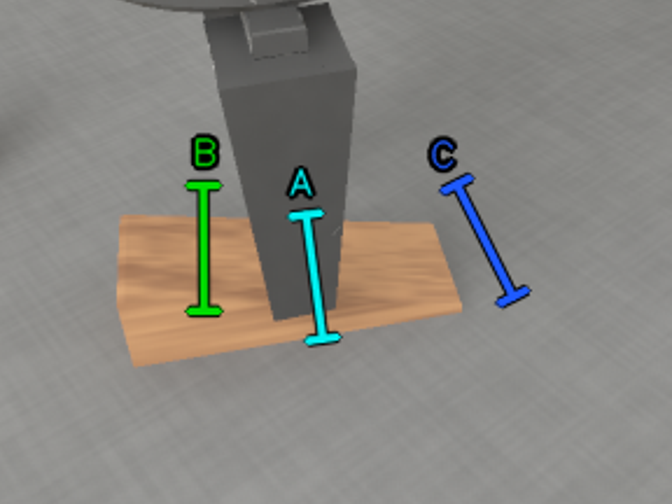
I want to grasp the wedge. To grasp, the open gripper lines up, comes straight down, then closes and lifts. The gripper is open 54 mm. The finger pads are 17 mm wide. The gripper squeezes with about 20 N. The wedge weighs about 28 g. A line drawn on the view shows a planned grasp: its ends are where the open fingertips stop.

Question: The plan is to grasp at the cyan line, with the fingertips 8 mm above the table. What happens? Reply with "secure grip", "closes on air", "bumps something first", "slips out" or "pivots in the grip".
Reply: secure grip
